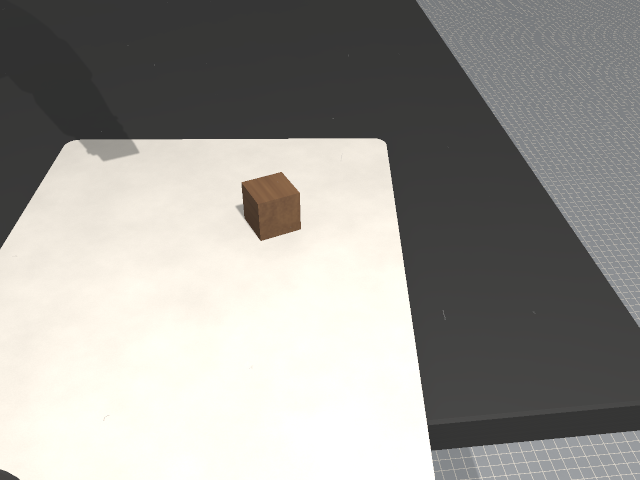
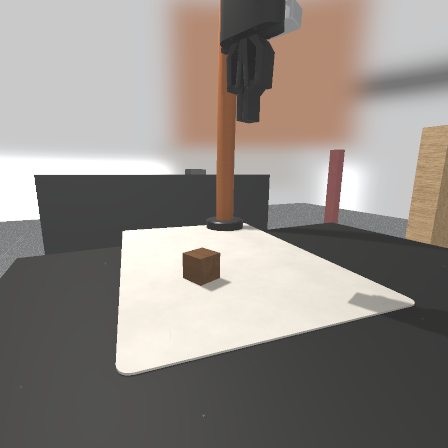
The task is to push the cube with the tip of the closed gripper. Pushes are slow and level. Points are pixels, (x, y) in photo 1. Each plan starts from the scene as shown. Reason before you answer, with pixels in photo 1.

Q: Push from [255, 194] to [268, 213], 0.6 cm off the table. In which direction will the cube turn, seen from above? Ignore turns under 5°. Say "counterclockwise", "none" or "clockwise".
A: Center of mass: [271, 205]
The line of the push goes through the center of mass.
That leaves almost no lever to turn it.
Answer: none

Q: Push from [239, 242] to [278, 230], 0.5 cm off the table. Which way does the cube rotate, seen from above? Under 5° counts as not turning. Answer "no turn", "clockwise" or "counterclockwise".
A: Center of mass: [271, 205]
Looking along the push, its line passes 1.7 cm right of the center of mass.
Pushing on the right turns it counterclockwise.
Answer: counterclockwise

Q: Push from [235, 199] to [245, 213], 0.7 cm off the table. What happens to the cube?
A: Center of mass: [271, 205]
Looking along the push, its line passes 1.7 cm right of the center of mass.
Pushing on the right turns it counterclockwise.
Answer: It slides, and turns counterclockwise by about 15° (seen from above).

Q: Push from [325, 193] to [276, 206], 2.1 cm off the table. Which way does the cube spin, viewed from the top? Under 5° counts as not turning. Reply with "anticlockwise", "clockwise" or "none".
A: Center of mass: [271, 205]
Looking along the push, its line passes 0.8 cm left of the center of mass.
Pushing on the left turns it clockwise.
Answer: clockwise

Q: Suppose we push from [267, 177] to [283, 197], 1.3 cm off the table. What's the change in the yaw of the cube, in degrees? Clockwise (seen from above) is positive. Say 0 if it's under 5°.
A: Center of mass: [271, 205]
Looking along the push, its line passes 1.5 cm left of the center of mass.
Pushing on the left turns it clockwise.
Answer: 13
